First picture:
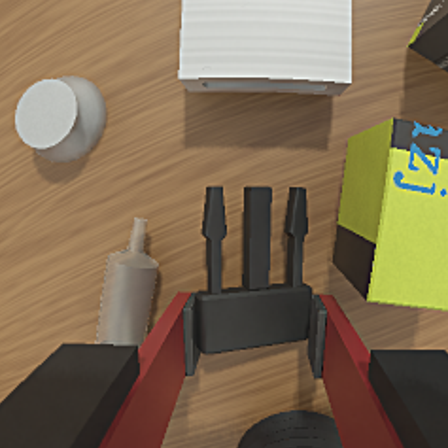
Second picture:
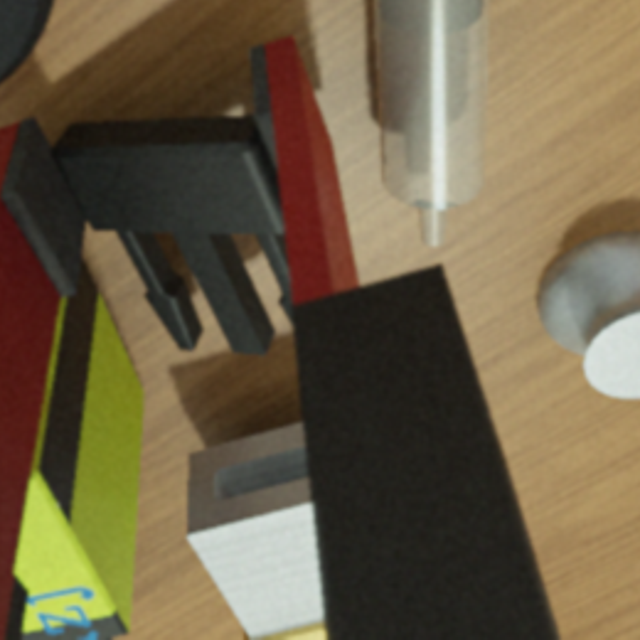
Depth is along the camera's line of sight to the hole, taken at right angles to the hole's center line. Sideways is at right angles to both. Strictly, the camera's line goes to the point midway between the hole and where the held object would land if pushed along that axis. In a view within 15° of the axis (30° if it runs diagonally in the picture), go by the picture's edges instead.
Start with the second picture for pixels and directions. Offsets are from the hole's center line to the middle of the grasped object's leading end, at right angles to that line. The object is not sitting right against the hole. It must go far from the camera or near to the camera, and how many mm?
Near to the camera, by 2.7 mm.

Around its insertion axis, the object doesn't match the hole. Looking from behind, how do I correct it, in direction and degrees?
Counter-clockwise by 24°

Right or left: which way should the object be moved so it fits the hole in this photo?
left

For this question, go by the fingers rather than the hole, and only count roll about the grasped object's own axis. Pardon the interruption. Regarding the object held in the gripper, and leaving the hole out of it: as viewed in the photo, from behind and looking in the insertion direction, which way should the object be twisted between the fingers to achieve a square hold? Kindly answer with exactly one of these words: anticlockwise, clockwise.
anticlockwise
